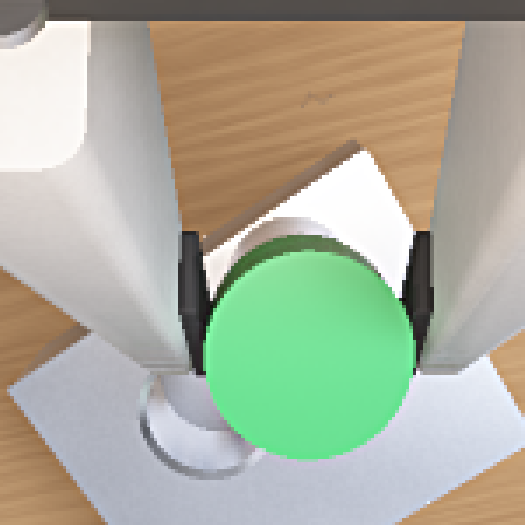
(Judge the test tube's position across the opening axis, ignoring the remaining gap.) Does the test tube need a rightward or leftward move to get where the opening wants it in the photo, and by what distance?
Leftward, 13 mm
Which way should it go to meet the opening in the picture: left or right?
Left
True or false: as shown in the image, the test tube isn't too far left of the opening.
True
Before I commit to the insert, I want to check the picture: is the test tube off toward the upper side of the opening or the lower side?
It's off toward the upper side in the picture.
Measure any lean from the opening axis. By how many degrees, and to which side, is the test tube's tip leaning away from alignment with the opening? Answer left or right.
2 degrees, left
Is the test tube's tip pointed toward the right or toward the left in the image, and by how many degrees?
Toward the left, 2°
